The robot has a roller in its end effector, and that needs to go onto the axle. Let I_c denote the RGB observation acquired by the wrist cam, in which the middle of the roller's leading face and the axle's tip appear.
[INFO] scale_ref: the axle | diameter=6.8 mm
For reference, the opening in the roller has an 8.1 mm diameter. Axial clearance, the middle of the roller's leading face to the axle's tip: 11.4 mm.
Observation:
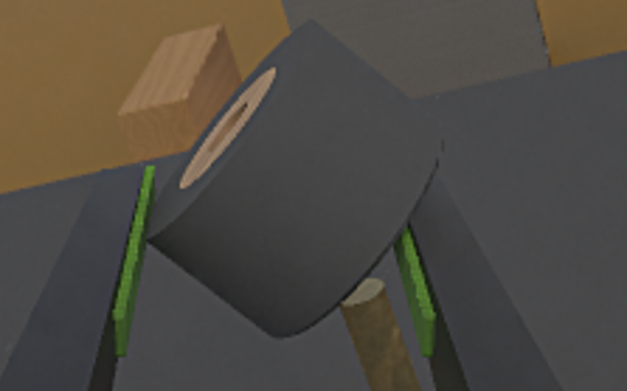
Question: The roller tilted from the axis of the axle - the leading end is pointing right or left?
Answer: Right
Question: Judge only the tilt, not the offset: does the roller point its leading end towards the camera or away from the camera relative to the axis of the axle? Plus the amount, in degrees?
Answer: Towards, 5°
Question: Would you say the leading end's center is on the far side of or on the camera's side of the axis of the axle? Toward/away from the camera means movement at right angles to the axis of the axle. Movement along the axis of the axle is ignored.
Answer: Camera's side
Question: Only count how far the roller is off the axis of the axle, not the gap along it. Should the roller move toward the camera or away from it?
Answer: away
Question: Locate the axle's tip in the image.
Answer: (359, 291)
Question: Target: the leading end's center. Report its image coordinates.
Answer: (356, 229)
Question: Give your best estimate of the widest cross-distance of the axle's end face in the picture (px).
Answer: 49 px
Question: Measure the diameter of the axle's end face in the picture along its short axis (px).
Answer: 22 px
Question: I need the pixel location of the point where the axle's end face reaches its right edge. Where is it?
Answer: (383, 283)
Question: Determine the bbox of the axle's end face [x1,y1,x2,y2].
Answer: [336, 278, 383, 304]
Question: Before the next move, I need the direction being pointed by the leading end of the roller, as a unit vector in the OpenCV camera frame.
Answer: [0.78, 0.62, 0.13]
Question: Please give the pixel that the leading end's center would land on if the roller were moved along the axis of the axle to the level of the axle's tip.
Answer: (383, 304)
